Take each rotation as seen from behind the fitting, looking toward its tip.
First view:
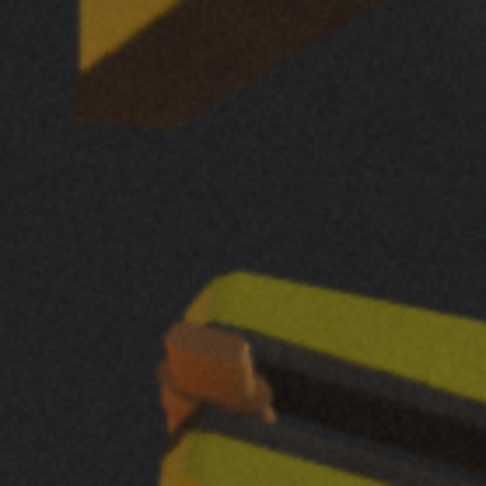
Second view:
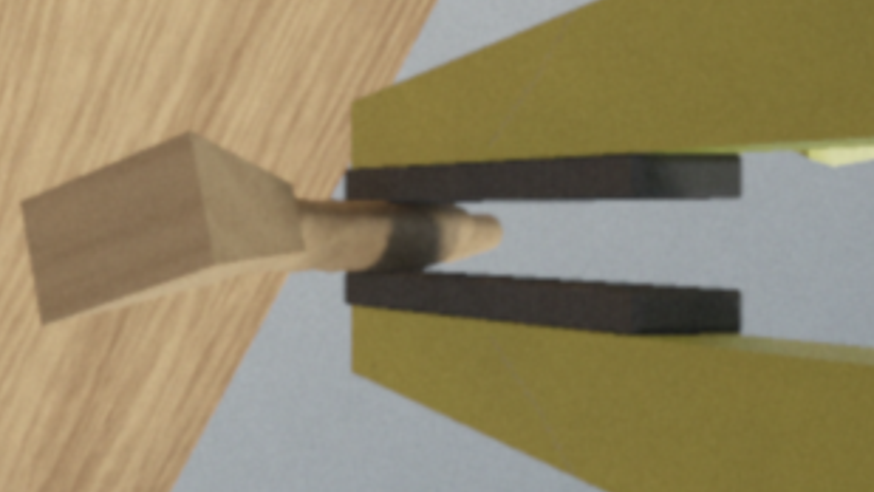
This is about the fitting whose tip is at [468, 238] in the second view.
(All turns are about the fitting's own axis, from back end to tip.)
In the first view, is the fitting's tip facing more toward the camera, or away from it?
Toward
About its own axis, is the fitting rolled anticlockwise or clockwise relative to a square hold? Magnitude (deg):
Anticlockwise, 15.5 degrees
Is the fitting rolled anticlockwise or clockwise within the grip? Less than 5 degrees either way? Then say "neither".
Anticlockwise
